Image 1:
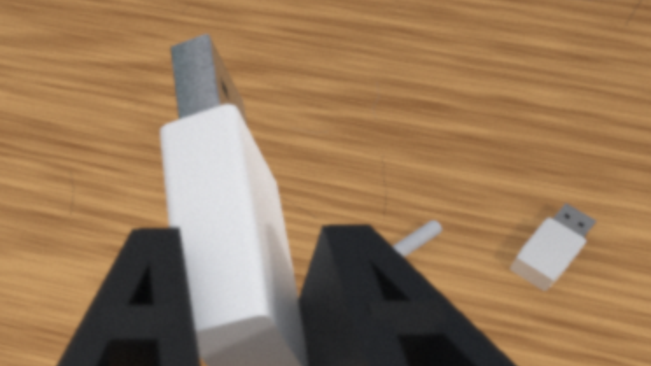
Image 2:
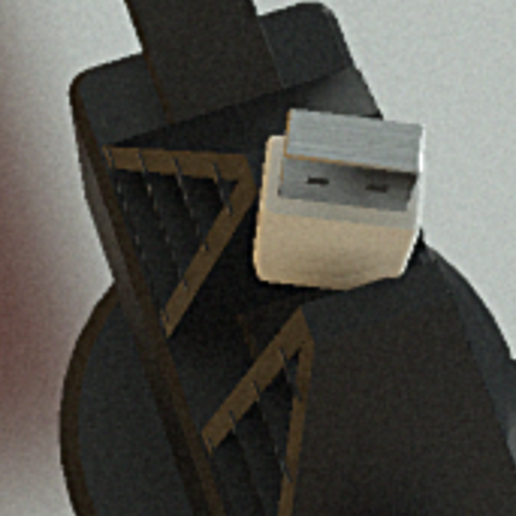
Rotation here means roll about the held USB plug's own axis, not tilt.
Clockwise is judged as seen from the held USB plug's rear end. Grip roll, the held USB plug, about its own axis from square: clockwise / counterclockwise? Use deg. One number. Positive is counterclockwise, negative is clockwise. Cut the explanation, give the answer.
25.9
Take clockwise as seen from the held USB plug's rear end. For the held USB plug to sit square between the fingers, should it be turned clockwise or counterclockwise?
clockwise
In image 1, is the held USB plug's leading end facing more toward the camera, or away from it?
away
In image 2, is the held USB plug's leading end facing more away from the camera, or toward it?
toward
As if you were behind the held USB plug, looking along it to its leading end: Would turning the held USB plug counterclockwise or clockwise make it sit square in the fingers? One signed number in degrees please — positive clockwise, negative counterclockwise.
25.9
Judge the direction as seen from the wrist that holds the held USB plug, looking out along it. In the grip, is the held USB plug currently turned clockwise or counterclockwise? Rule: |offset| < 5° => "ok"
counterclockwise
